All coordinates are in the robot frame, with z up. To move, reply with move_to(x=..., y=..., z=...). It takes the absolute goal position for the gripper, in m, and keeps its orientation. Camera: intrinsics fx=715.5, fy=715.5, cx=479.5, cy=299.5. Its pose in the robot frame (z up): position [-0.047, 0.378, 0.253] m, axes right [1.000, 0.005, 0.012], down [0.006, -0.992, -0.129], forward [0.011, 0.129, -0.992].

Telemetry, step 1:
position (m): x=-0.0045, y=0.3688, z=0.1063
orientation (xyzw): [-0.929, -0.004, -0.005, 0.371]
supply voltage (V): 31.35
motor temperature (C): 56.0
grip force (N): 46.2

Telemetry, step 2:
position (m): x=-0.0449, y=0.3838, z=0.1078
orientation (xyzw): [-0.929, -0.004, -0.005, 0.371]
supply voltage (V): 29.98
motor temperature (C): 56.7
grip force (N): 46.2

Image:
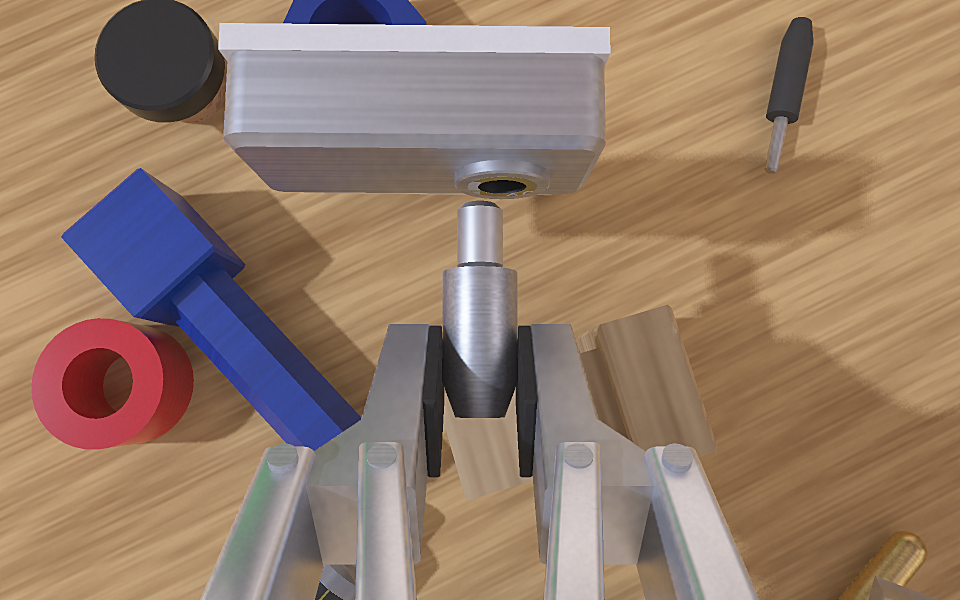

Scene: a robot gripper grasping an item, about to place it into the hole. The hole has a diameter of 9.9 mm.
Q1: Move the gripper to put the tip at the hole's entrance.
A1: move_to(x=-0.0404, y=0.3871, z=0.1093)
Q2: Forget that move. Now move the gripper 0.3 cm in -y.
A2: move_to(x=-0.0449, y=0.3808, z=0.1078)
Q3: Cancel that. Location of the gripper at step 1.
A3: x=-0.0045, y=0.3688, z=0.1063
